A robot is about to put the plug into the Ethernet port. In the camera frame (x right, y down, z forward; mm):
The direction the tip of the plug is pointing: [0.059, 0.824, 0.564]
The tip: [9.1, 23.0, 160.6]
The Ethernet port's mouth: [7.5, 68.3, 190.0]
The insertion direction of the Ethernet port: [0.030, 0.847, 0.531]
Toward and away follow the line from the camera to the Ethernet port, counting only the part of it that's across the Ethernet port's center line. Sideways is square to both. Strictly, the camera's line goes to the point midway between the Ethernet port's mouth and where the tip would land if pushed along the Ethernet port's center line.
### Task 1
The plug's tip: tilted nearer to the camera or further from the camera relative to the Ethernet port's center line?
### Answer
further
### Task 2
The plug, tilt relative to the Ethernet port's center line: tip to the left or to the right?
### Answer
right
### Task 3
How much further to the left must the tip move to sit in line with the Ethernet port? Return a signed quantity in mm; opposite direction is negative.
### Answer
3.3
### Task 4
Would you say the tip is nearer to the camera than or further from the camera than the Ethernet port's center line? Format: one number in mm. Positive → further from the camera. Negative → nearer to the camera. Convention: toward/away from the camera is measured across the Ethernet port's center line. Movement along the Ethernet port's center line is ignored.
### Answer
-0.8
